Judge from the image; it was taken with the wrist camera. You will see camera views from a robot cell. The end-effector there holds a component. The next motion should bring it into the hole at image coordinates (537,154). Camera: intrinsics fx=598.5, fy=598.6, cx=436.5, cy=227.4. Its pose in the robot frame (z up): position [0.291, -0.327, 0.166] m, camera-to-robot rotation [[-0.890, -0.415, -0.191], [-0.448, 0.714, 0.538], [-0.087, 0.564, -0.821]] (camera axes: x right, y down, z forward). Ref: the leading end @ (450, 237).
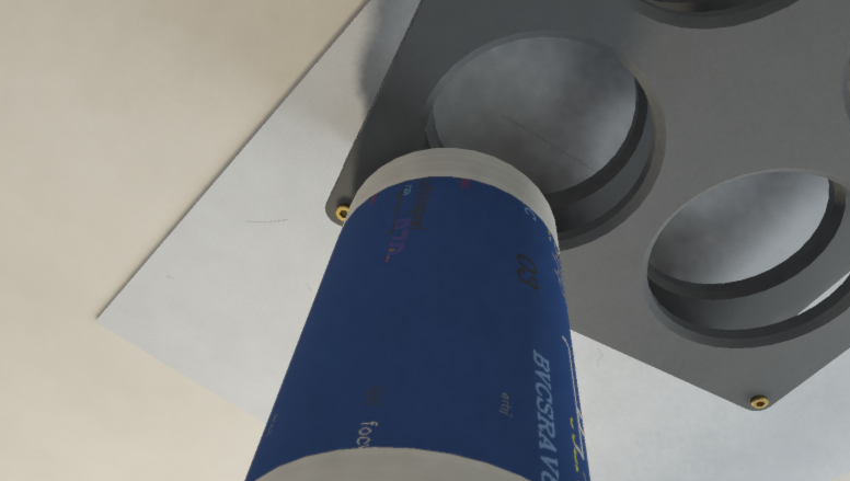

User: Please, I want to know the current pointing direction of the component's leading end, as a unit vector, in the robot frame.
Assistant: [0.00, 0.00, -1.00]
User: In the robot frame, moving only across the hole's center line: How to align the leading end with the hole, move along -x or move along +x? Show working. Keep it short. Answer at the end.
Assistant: Move right ≈ 21.5 mm, along [-0.88, -0.48, 0.00]
Move to the far side ≈ -23.2 mm, along [-0.48, 0.88, 0.00]
x: 21.5 × -0.88 + -23.2 × -0.48 = -7.8 mm
Final answer: -x
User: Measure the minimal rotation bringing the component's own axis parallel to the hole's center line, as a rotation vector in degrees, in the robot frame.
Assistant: [0, 0, 0]
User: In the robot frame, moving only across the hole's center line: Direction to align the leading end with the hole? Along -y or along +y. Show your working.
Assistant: Move right ≈ 21.5 mm, along [-0.88, -0.48, 0.00]
Move to the far side ≈ -23.2 mm, along [-0.48, 0.88, 0.00]
y: 21.5 × -0.48 + -23.2 × 0.88 = -30.7 mm
Final answer: -y
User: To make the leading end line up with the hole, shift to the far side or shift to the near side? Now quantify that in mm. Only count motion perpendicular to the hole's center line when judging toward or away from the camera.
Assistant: 23.2 mm to the near side
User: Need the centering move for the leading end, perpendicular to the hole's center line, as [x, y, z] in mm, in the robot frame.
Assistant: [-7.7, -30.7, 0.0]
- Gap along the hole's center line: 3.0 mm
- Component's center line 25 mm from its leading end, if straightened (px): (443, 300)
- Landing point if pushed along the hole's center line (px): (451, 231)
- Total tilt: 0 deg
